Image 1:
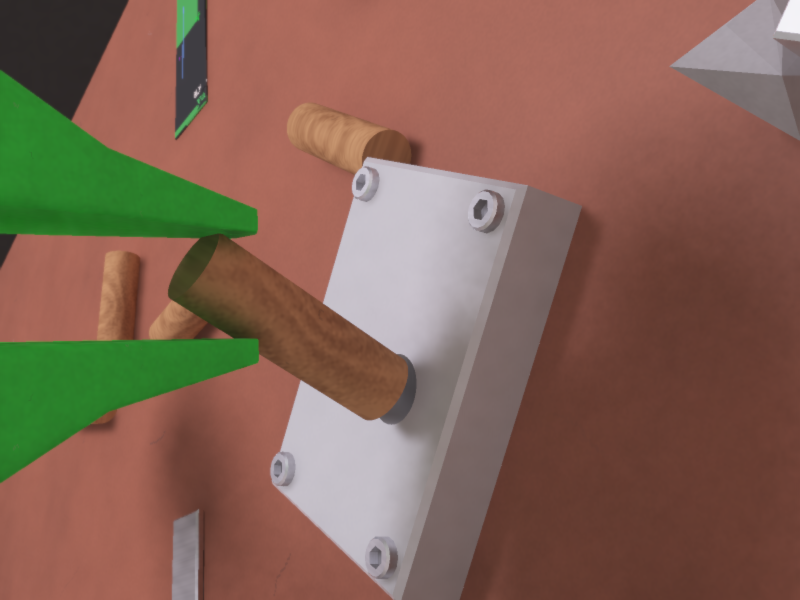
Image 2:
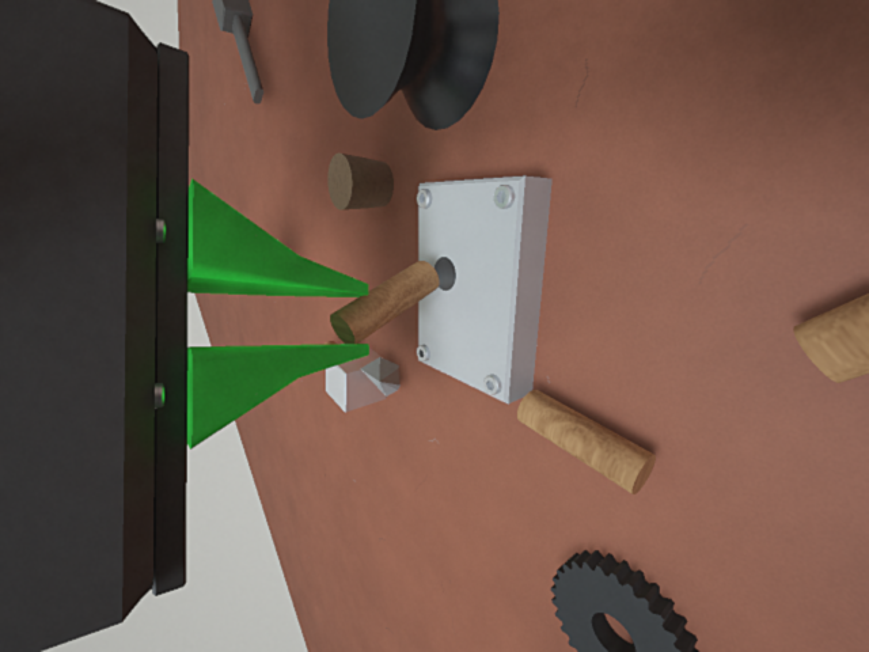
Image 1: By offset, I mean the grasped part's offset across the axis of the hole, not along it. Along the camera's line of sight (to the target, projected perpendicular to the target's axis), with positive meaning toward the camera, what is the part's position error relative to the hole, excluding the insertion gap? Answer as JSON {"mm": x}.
{"mm": 3.8}
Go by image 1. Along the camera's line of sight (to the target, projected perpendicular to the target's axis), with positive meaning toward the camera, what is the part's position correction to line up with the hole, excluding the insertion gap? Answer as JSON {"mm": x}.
{"mm": -3.8}
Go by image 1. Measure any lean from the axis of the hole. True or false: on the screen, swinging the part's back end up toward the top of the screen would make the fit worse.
True
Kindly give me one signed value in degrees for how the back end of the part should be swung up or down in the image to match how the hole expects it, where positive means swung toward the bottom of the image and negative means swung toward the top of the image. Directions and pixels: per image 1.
+21°
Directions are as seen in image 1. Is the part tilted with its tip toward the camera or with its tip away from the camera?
It's tilted 2° with its tip toward the camera.
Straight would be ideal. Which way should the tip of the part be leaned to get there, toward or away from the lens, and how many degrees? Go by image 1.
Away from the lens, 2°
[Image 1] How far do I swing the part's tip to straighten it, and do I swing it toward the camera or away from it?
2°, away from the camera
